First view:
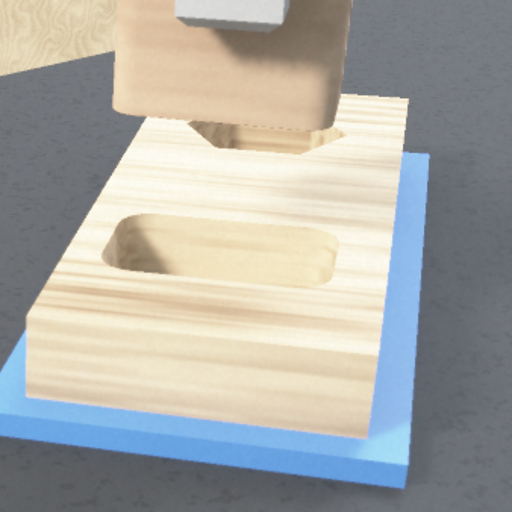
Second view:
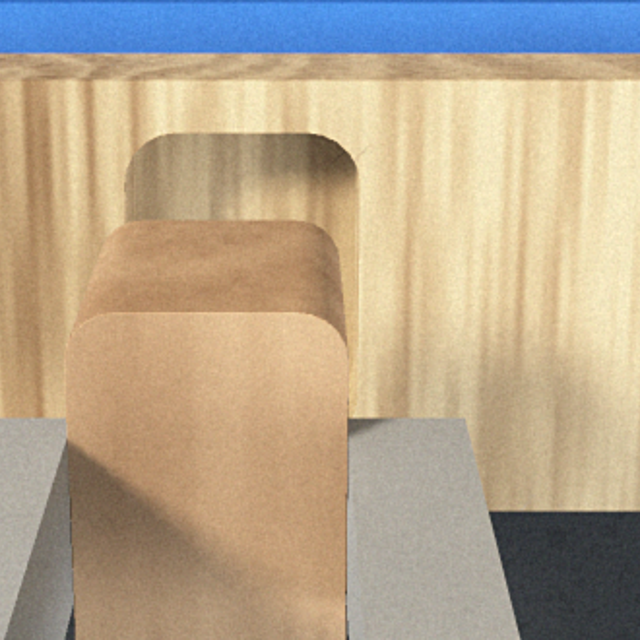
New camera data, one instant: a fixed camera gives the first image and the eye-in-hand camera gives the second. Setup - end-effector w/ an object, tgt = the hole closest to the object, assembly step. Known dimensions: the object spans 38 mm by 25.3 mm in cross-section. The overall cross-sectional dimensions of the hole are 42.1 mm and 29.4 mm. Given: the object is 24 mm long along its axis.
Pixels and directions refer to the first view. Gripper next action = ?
It's lined up and straight, so push it straight in.
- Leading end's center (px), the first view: [227, 101]
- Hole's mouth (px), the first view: [221, 248]
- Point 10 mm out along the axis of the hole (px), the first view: [225, 197]
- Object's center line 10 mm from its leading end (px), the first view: [232, 45]
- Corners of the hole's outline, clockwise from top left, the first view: [125, 210], [341, 230], [330, 291], [94, 267]
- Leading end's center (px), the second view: [221, 387]
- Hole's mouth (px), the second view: [243, 292]
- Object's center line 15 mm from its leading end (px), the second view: [213, 458]
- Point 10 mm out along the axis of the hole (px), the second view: [240, 324]
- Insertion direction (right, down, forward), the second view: [0.00, -0.22, 0.98]
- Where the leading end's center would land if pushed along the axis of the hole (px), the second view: [232, 288]
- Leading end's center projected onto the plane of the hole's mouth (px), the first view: [216, 250]
